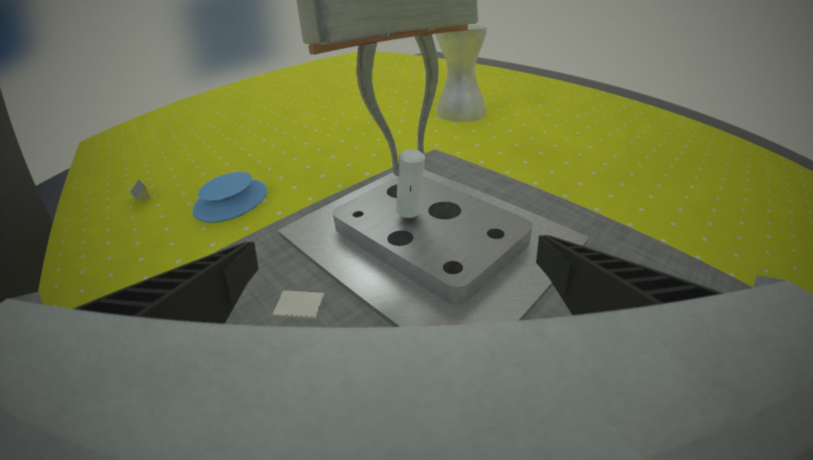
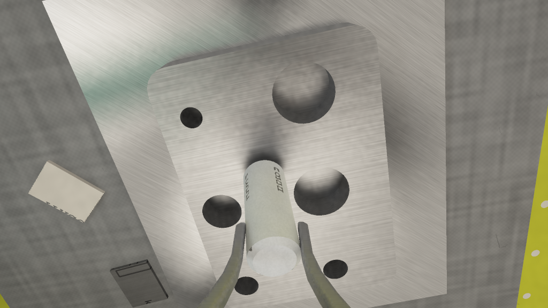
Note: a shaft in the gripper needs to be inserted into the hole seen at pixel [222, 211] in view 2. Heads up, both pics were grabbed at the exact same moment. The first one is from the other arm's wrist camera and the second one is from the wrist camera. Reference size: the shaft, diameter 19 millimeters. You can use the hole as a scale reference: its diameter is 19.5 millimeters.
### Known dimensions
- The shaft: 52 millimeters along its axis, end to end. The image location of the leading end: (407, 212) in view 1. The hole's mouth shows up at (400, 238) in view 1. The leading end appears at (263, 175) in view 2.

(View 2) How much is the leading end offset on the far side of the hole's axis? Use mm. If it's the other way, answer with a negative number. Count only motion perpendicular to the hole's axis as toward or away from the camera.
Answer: -24

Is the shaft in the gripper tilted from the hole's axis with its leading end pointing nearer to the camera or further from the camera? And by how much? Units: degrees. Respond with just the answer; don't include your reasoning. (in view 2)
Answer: Nearer, 6 degrees

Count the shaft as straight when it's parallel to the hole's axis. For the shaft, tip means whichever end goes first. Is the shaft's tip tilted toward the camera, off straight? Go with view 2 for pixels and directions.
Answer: Yes.

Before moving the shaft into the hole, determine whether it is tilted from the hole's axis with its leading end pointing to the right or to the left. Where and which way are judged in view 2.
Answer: Left

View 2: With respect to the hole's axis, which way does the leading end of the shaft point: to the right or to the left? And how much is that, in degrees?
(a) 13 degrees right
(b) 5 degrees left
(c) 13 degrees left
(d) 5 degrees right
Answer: b

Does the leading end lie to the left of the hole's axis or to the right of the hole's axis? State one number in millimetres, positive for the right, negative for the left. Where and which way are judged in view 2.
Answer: 18

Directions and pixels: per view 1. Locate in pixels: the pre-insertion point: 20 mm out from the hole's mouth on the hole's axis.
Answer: (398, 215)

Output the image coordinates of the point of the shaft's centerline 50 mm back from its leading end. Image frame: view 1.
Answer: (412, 156)

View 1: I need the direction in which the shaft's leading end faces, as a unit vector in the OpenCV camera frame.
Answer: [-0.05, 0.79, 0.61]

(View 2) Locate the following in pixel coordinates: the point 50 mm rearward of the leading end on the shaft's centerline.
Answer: (274, 256)

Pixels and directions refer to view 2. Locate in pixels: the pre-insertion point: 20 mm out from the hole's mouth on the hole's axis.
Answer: (217, 237)

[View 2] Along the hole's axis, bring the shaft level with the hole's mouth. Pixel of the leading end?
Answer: (263, 172)

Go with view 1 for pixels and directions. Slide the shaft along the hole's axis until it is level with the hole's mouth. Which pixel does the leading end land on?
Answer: (408, 215)
